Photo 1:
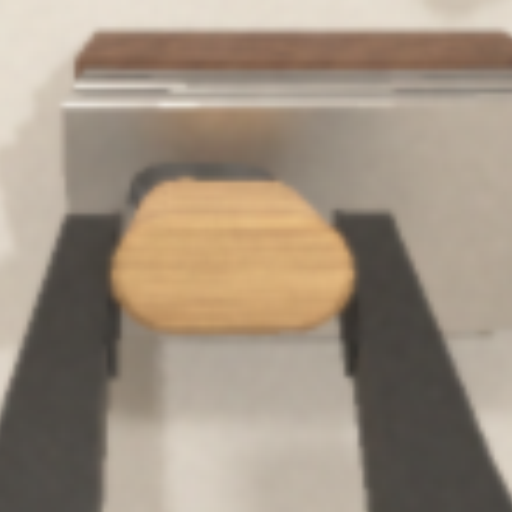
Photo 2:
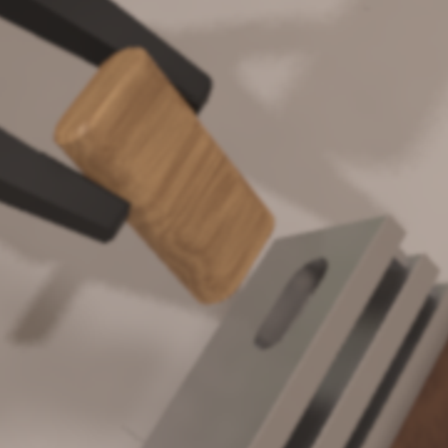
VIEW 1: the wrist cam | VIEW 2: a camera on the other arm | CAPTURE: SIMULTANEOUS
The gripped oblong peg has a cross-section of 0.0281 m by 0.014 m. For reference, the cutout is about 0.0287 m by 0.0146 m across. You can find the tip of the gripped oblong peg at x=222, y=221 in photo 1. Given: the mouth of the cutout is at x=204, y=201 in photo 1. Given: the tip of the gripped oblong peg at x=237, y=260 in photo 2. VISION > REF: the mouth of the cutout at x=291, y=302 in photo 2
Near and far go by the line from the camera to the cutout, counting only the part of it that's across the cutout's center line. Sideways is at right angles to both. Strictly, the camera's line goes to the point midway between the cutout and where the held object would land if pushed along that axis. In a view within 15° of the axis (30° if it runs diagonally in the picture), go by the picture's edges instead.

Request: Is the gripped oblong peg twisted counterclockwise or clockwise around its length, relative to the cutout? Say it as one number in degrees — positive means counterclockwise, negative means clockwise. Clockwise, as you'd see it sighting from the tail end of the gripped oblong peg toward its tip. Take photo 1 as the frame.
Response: 0

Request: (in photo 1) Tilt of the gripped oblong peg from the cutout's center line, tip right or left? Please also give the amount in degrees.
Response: 1° left

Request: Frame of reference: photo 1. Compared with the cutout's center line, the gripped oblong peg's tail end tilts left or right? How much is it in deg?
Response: 1° right
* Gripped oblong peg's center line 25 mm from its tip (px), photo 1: x=226, y=242
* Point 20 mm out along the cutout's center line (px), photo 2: x=235, y=248

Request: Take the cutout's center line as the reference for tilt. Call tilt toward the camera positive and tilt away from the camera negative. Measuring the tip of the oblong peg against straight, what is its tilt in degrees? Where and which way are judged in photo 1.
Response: -12°

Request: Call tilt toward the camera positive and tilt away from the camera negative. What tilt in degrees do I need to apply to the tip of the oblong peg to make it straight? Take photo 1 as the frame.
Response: +12°
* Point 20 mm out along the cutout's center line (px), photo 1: x=201, y=239

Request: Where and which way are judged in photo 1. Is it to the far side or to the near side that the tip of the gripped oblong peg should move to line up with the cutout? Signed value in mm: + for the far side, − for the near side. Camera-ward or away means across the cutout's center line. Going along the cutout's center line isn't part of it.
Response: 2.9

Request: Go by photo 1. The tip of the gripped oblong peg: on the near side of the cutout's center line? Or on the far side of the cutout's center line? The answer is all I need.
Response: Near side
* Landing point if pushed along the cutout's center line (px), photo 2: x=291, y=312
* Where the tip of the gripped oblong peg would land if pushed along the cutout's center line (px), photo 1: x=222, y=187
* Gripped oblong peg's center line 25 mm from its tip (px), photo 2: x=175, y=186

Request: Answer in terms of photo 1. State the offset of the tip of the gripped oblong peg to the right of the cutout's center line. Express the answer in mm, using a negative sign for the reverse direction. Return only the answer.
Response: 3.3

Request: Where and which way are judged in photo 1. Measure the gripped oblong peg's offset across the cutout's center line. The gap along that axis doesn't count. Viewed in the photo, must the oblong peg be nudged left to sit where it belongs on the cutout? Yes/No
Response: Yes

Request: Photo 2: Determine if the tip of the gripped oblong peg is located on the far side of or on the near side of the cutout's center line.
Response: Near side

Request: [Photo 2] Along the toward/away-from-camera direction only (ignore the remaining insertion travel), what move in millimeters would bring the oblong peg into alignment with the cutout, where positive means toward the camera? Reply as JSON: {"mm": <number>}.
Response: {"mm": -4.1}
